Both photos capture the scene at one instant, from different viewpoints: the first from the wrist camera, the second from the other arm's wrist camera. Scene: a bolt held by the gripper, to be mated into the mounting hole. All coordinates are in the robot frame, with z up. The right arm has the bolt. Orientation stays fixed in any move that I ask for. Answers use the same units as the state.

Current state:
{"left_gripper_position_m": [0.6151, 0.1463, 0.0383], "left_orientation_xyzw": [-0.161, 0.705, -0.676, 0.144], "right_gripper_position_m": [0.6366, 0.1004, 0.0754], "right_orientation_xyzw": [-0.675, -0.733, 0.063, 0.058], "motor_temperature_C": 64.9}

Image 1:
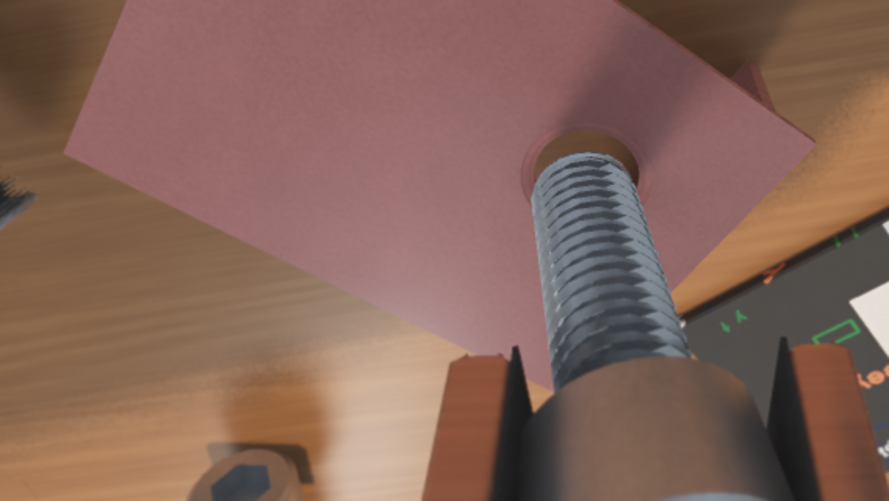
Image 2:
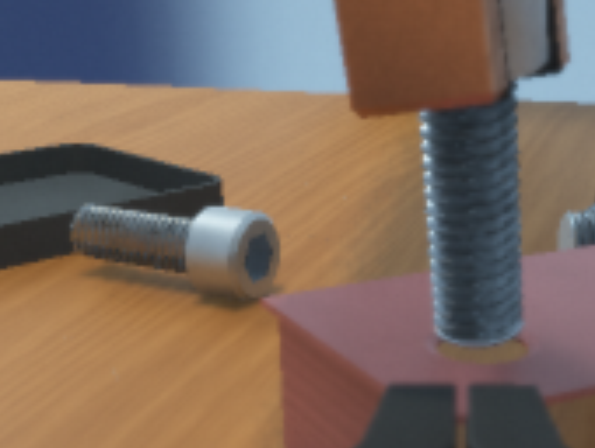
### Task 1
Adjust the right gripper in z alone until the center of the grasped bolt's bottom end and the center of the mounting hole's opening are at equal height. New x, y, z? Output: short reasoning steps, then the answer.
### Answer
Now at [0.6366, 0.1004, 0.0754]
Move by [0.0000, 0.0000, -0.0024]
x: 0.6366 + 0.0000 = 0.6366
y: 0.1004 + 0.0000 = 0.1004
z: 0.0754 - 0.0024 = 0.0730
=> [0.6366, 0.1004, 0.0730]

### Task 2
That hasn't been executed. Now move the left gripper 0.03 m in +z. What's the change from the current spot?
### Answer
[0.0000, 0.0000, 0.0300]
